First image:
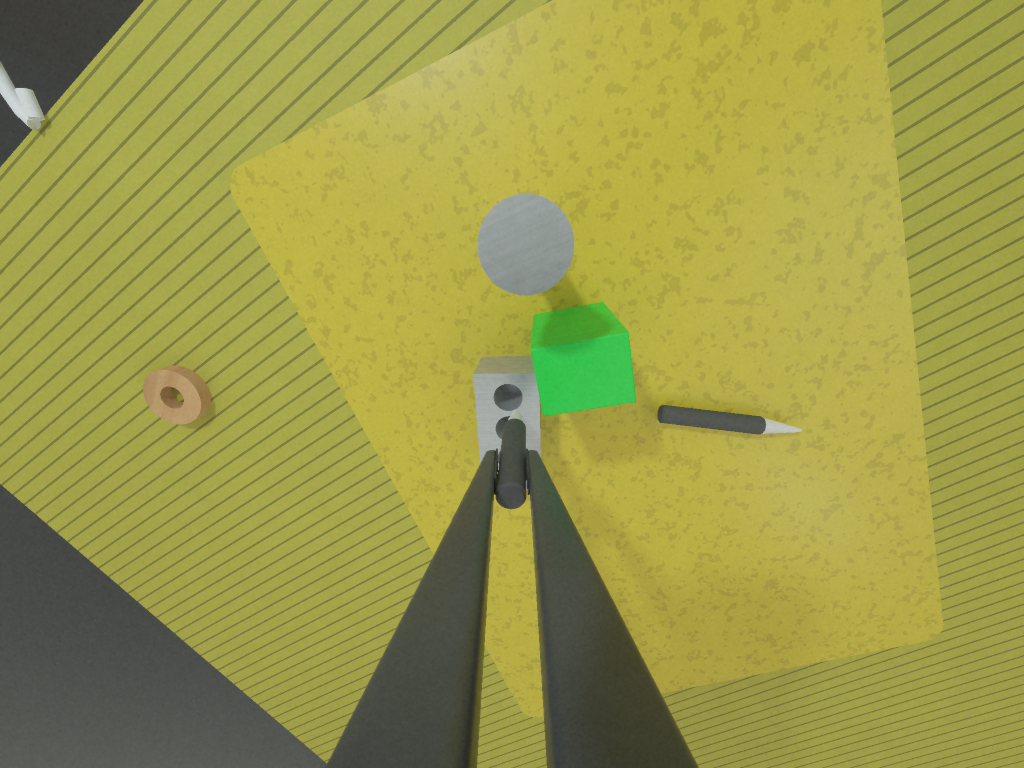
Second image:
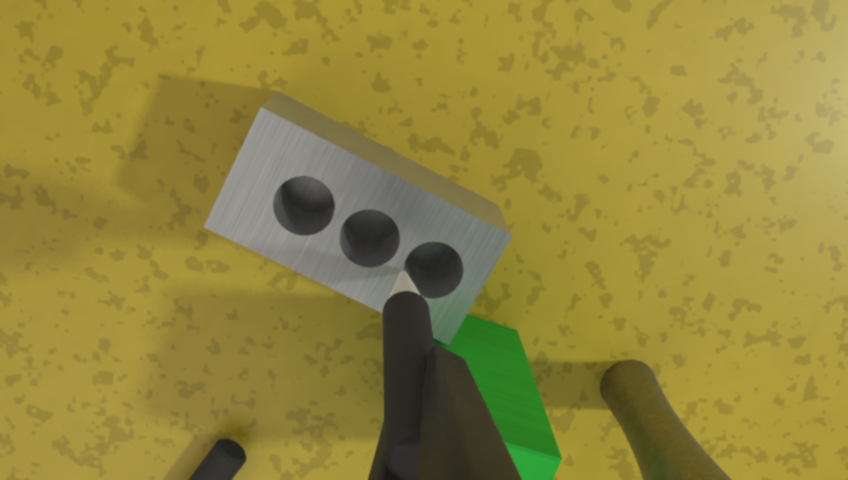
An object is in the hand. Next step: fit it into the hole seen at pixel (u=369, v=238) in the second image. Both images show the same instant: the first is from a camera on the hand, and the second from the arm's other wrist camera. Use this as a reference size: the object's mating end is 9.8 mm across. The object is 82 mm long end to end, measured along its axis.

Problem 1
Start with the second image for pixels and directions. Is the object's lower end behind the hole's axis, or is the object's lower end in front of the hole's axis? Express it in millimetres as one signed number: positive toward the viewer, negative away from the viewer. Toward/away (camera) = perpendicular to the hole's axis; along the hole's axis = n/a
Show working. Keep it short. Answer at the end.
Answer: The second image: tip at [403, 274], hole at [369, 238]
The first image: tip at [515, 410], hole at [509, 429]
Let g be the gap along the axis, d the offset away from the second image's camera, and s the offset to the right in the second image
s ≈ 8.9 mm
In the second image it looks 8.2 mm out along the axis: 0.29 g + 0.96 d - 0.07 s = 8.2
In the first image it looks -10.0 mm out along the axis: 0.45 g - 0.53 d - 0.72 s = -10.0
Solving: g = 2.1 mm, d = 8.6 mm
Final answer: -8.6
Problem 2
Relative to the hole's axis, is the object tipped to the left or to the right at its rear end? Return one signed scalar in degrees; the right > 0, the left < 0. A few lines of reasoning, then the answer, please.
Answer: Tip at [403, 274]
50 mm back along its center line: [410, 366]
If it were straight, that would be at [405, 354]
The difference has a component of 5.6 px to the right
At about 4.96 px/mm, that's 5.6 / 4.96 = 1.1 mm
Its rear end leans asin(1.1 / 50) = 1° that way, so its tip points to the left
Final answer: +1
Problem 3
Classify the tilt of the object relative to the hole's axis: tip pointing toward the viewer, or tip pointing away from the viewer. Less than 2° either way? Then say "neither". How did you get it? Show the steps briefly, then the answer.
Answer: Tip at [403, 274]
50 mm back along its center line: [410, 366]
If it were straight, that would be at [405, 354]
The difference has a component of 11.9 px away from the viewer
At about 4.55 px/mm, that's 11.9 / 4.55 = 2.6 mm
Its rear end leans asin(2.6 / 50) = 3° that way, so its tip points toward the viewer
Final answer: Toward
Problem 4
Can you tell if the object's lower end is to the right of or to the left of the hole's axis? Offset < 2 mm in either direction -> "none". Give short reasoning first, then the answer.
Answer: Tip at [403, 274], hole at [369, 238]
Gap along the axis ≈ 2.1 mm
Pushed straight in, it lands at [403, 271]
Its miss has a component of 34.5 px to the right
Scale that way ≈ 3.89 px/mm
Offset = 34.5 / 3.89 = 8.9 mm
Final answer: Right
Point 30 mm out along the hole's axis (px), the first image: [505, 456]
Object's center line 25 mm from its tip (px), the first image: [514, 430]
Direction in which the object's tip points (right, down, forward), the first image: [0.03, -0.30, 0.95]
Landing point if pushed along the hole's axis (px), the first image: [515, 409]
